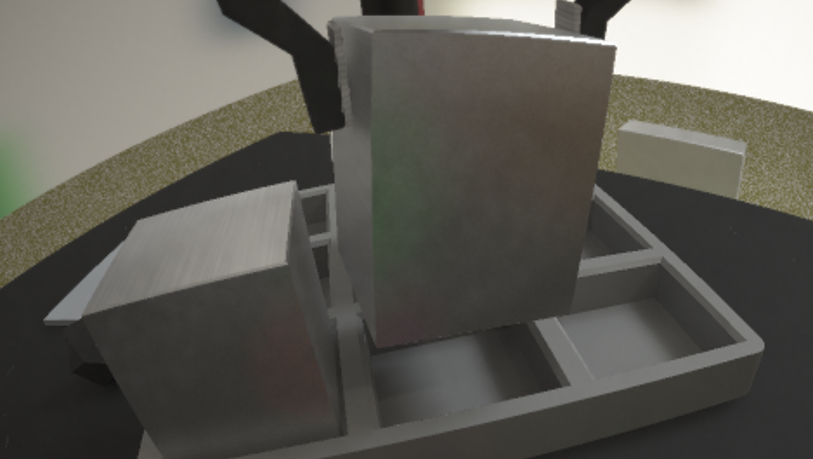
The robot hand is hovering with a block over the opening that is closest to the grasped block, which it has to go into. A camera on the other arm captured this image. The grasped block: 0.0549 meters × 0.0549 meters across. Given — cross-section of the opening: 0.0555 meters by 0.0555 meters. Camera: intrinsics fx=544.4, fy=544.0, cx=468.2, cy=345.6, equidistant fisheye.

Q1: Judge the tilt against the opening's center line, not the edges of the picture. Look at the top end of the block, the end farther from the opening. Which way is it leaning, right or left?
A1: Right
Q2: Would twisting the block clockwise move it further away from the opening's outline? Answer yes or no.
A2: No
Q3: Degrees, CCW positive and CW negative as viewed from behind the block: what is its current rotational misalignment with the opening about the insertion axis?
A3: 7.3°
